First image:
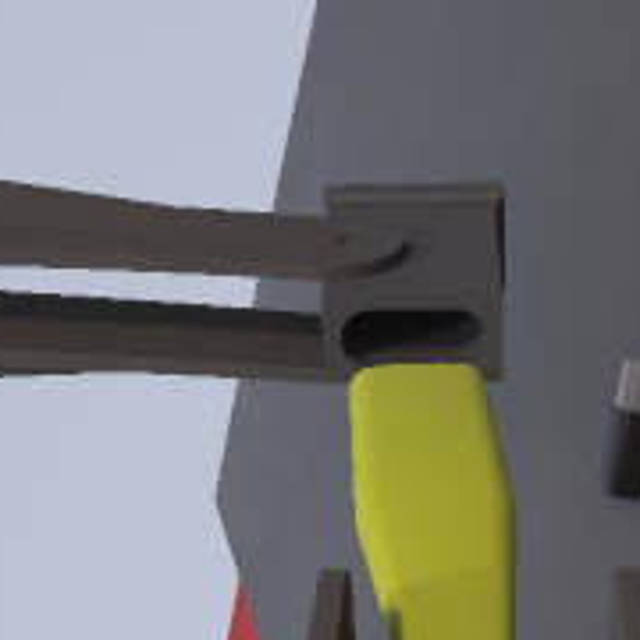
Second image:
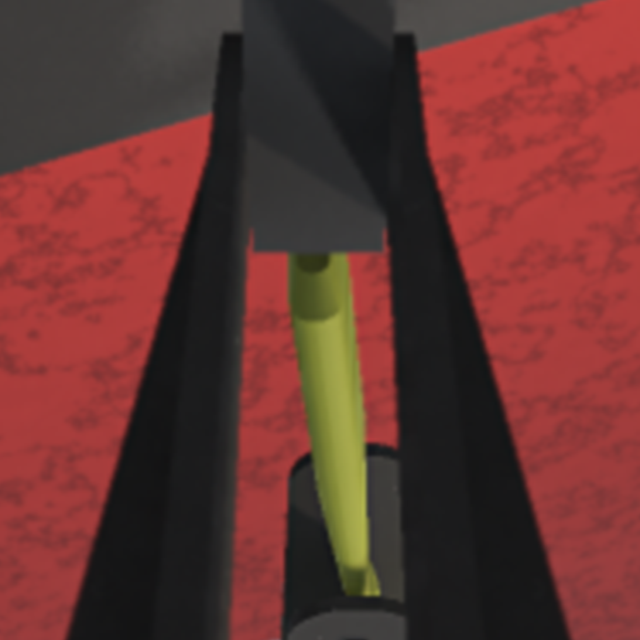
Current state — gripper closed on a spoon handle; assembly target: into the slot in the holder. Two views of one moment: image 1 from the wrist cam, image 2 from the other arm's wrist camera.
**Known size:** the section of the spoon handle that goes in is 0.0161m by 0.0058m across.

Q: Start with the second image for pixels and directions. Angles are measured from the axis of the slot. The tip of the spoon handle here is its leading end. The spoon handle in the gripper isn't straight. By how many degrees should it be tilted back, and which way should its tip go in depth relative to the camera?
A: 3°, tip away from the camera
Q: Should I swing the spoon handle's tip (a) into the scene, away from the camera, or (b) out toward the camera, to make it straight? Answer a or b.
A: a
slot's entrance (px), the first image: (412, 338)
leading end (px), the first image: (416, 377)
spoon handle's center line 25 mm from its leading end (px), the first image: (426, 451)
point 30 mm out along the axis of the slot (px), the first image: (410, 437)
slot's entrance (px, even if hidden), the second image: (318, 163)
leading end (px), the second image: (313, 234)
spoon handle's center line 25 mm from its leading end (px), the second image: (329, 365)
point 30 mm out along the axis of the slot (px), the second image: (318, 344)
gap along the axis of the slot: 11.6 mm
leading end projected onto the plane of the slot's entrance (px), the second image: (312, 159)
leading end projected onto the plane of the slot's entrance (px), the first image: (416, 341)
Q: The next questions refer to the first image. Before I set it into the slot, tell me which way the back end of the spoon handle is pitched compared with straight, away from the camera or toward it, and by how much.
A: Toward the camera by 4°
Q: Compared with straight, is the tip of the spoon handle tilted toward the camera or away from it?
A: The tip is tilted 4° away from the camera.
